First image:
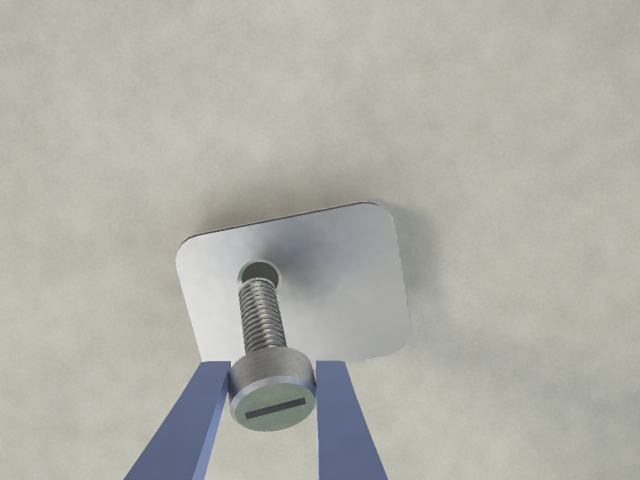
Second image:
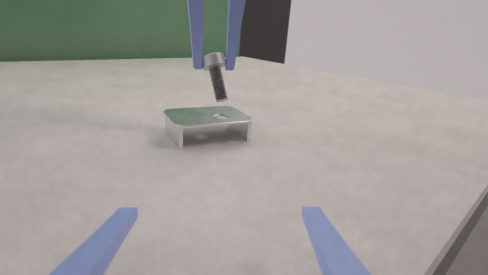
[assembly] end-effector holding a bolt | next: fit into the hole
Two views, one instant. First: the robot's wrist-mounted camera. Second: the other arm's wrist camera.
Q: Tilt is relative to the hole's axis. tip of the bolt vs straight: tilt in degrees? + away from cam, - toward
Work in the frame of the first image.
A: -21°
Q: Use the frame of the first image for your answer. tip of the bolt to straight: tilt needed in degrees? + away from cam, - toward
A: +21°
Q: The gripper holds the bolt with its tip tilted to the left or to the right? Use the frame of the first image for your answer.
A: The tip is tilted to the left.
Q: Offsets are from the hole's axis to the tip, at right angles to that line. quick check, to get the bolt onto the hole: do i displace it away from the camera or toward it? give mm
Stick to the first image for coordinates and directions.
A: away from the camera, 1.7 mm
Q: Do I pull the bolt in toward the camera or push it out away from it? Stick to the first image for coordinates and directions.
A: Push it out away from the camera, 1.7 mm.
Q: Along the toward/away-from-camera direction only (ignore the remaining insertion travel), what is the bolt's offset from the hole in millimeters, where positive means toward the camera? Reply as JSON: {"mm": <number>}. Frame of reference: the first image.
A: {"mm": 1.7}
